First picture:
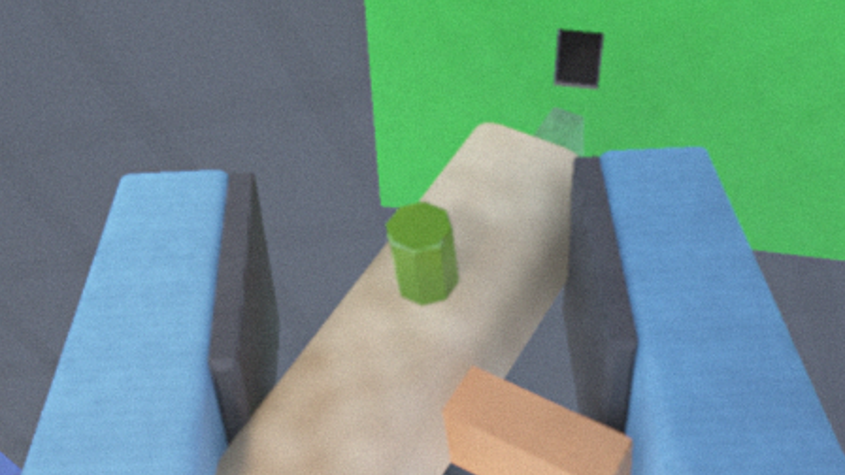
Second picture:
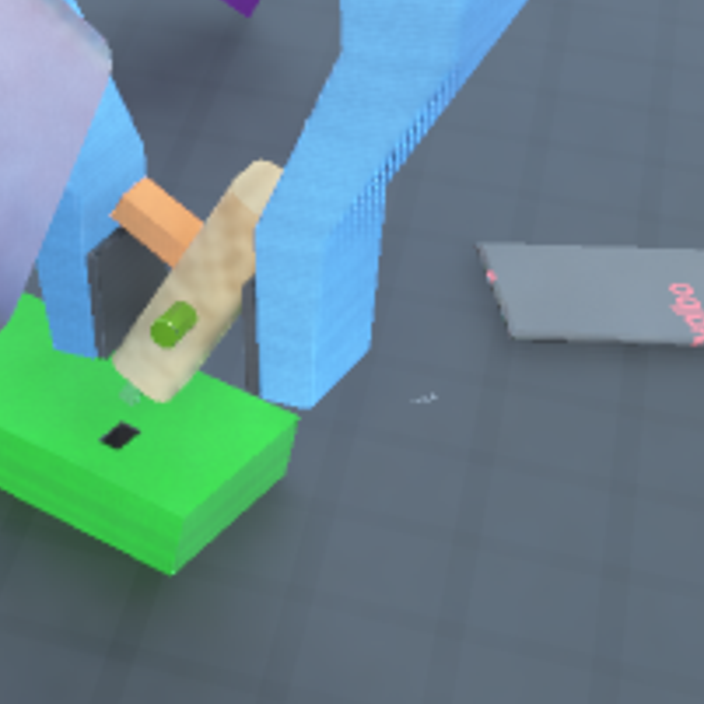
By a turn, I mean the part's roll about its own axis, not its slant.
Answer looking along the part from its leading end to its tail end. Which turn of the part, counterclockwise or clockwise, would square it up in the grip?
Counterclockwise

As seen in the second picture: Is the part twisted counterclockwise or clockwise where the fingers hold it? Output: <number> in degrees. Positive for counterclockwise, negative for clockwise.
5

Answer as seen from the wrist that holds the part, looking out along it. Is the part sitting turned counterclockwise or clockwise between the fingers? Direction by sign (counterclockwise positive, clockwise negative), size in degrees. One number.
5

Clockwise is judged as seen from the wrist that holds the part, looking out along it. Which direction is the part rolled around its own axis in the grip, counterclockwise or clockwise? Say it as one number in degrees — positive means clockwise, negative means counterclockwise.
-5
